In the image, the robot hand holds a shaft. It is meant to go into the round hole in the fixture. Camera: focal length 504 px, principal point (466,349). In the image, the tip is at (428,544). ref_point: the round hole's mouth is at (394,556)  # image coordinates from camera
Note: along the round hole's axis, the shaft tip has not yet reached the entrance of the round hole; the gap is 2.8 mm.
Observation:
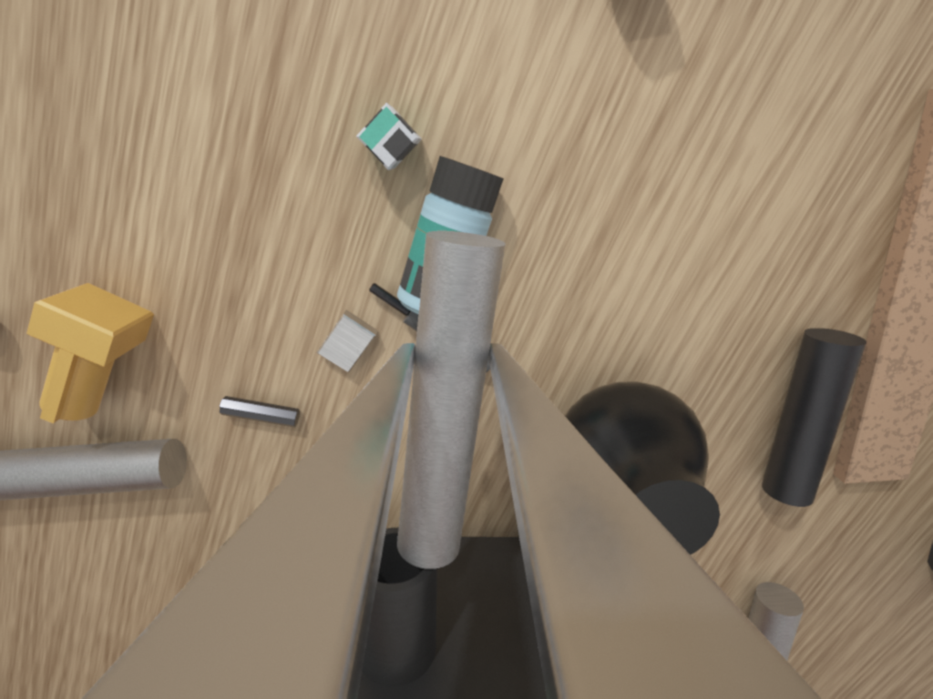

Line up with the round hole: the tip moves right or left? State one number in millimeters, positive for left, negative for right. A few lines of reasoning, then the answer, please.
Tip at (428,544), round hole at (394,556)
Gap along the axis ≈ 2.8 mm
Pushed straight in, it lands at (428,551)
Its miss has a component of 34.0 px right
Scale that way ≈ 3.02 px/mm
Offset = 34.0 / 3.02 = 11.3 mm
So: 11.3

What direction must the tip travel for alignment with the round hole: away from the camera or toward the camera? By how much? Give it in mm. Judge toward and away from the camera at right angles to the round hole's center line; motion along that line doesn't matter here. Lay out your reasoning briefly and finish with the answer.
Tip at (428,544), round hole at (394,556)
Gap along the axis ≈ 2.8 mm
Pushed straight in, it lands at (428,551)
Its miss has a component of 3.9 px away from the camera
Scale that way ≈ 2.23 px/mm
Offset = 3.9 / 2.23 = 1.7 mm
So: 1.7 mm toward

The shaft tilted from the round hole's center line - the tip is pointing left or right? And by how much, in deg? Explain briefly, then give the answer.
Tip at (428,544)
50 mm back along its center line: (444,413)
If it were straight, that would be at (429,412)
The difference has a component of 15.2 px right
At about 3.36 px/mm, that's 15.2 / 3.36 = 4.5 mm
Its back end leans asin(4.5 / 50) = 5° that way, so its tip points left
So: 5° left

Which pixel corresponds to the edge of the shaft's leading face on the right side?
(459,545)

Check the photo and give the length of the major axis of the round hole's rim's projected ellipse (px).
69

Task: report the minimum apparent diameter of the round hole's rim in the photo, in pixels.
50

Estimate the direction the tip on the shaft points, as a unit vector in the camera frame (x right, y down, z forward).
[-0.12, 0.92, 0.36]
